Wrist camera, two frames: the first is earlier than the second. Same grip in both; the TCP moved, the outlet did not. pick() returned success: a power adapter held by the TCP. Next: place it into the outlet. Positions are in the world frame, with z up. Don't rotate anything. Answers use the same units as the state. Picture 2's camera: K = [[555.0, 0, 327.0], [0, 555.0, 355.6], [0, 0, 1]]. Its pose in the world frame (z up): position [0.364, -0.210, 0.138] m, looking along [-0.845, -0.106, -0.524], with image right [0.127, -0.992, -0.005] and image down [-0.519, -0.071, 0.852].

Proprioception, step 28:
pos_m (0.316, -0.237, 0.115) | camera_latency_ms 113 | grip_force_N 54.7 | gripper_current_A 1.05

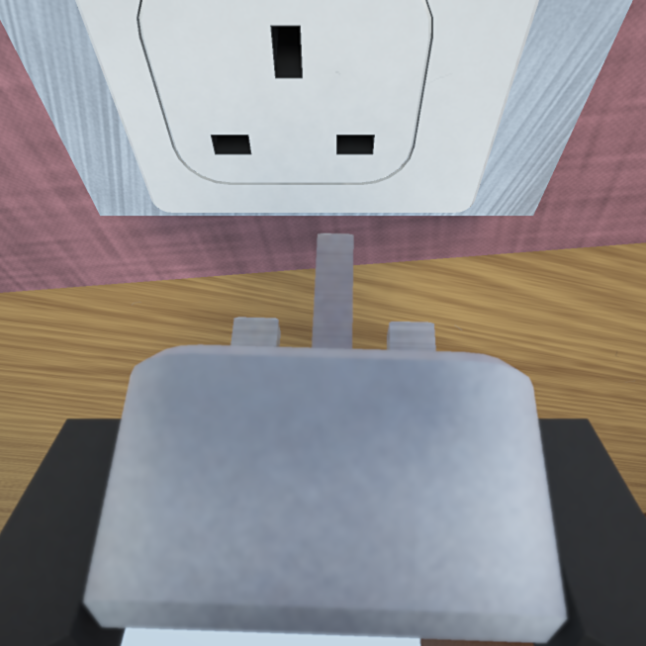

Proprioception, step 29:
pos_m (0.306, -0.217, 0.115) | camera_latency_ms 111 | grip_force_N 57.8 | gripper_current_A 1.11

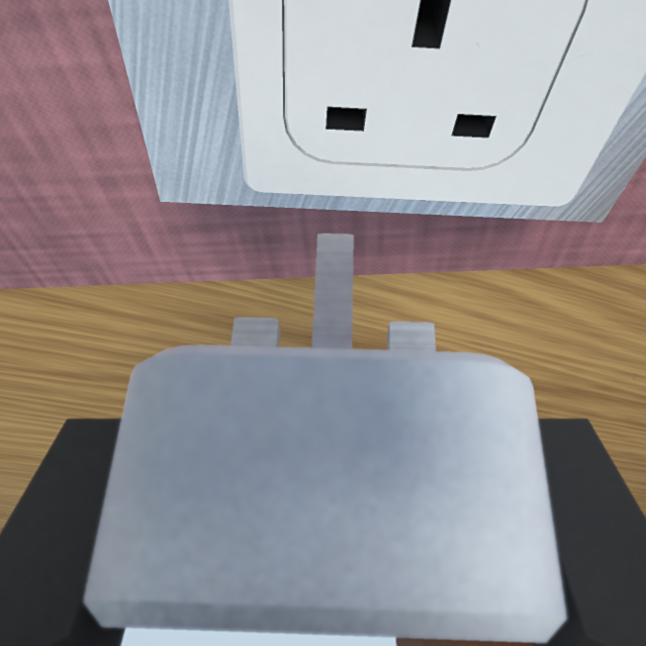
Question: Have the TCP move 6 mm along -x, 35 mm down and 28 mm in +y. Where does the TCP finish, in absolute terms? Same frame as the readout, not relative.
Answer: (0.300, -0.189, 0.080)
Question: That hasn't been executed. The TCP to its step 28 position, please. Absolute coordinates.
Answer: (0.316, -0.237, 0.115)
